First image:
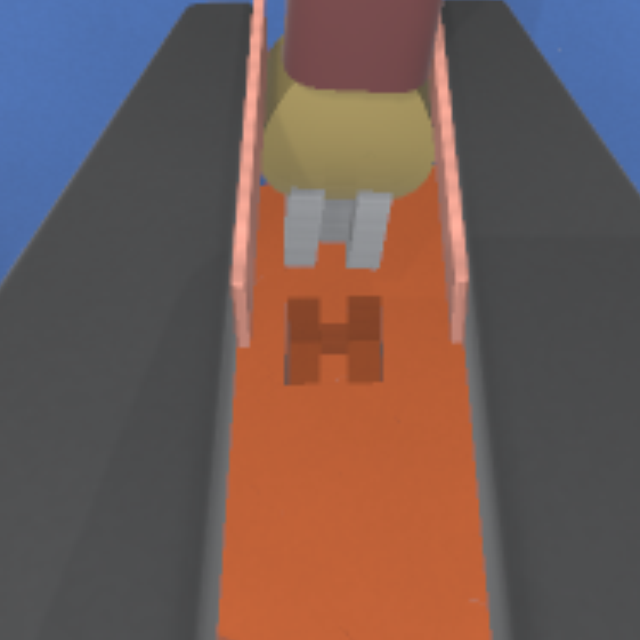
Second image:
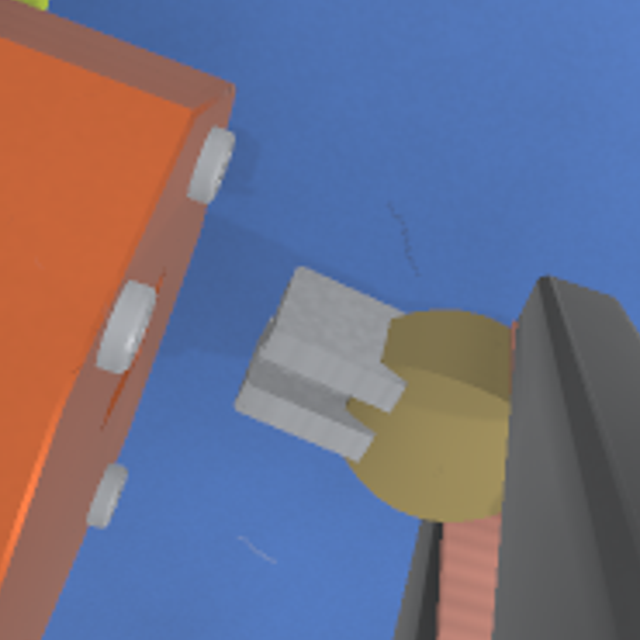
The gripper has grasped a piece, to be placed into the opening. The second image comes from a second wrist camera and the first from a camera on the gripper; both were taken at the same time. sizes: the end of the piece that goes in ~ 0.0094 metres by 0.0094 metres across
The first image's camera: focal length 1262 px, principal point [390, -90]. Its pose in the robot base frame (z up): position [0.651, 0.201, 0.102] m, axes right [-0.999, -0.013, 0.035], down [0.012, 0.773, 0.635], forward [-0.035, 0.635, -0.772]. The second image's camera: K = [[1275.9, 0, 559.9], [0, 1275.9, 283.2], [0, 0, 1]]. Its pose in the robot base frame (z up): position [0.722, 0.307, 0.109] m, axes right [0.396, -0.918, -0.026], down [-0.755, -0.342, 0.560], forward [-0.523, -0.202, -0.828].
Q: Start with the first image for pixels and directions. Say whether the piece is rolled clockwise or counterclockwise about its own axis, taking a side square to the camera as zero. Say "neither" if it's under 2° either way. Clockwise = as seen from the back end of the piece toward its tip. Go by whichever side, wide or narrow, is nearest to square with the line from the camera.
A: counterclockwise
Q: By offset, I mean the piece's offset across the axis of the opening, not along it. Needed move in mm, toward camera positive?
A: 7 mm
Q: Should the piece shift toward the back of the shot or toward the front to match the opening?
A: Toward the front
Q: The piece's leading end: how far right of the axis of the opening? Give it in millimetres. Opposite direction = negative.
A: 0
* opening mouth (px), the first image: [333, 338]
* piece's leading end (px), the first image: [330, 229]
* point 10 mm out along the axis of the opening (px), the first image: [332, 280]
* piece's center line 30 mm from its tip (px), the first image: [360, 15]
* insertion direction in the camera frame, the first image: [-0.01, 0.77, 0.63]
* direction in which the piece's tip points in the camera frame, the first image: [-0.11, 0.77, 0.63]
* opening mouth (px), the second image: [134, 348]
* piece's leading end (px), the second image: [265, 335]
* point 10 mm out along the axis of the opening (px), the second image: [258, 389]
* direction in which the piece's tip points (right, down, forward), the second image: [-0.87, -0.42, -0.25]
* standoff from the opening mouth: 9 mm
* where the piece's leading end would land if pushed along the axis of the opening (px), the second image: [158, 298]
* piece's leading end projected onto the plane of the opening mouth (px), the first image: [332, 282]
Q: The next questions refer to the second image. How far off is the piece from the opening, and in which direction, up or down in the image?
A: 4 mm up
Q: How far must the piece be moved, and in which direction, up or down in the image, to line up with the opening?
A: 4 mm down
